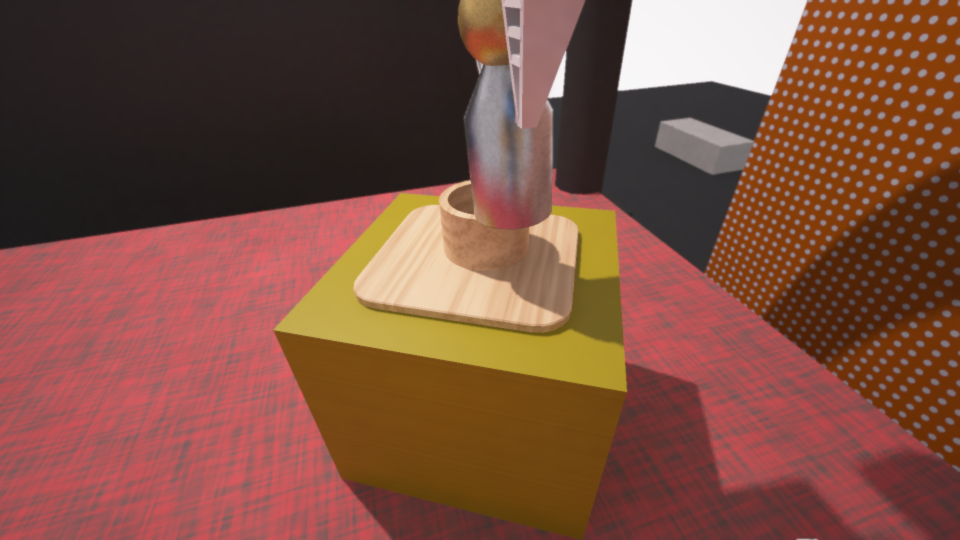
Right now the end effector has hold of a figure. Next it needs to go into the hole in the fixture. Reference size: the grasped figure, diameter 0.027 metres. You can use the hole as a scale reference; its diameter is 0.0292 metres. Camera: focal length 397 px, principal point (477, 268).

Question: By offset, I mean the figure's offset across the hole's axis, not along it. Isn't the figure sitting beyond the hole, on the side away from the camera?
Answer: No

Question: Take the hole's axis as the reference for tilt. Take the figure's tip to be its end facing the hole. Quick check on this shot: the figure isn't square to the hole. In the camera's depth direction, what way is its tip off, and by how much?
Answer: Toward the camera, 2°

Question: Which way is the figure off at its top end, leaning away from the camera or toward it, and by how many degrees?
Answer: Away from the camera, 2°

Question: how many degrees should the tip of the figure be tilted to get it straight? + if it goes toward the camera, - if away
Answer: -2°

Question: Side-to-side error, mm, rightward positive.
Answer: 10.3 mm

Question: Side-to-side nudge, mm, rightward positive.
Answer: -10.3 mm

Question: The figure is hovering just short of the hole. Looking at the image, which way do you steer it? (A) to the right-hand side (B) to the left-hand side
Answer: B

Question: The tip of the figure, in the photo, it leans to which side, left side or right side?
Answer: right
